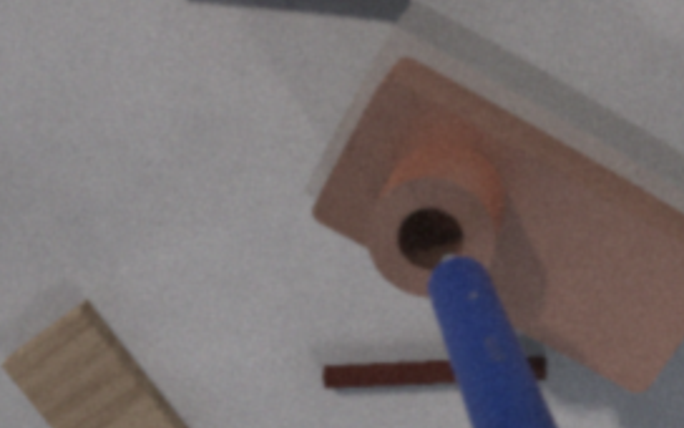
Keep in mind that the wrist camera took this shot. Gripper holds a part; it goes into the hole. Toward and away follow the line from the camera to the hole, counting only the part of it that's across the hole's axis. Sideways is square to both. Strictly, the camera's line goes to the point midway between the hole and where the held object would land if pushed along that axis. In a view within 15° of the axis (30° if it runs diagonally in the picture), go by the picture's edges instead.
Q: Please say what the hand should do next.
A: Tilt the part's tail end 14 deg left and 6 deg away from the camera, pivoting on its leading end. Move the part 4 mm left and 1 mm toward the camera. Then guide it straight in.
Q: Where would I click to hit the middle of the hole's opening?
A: [430, 239]
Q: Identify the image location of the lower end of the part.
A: [447, 254]
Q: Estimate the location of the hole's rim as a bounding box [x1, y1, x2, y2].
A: [397, 207, 463, 269]
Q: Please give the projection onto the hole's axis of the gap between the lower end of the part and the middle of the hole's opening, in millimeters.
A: 2 mm
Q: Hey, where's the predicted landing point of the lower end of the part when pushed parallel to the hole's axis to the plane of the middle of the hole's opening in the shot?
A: [448, 251]
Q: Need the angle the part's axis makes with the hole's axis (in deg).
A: 15 deg
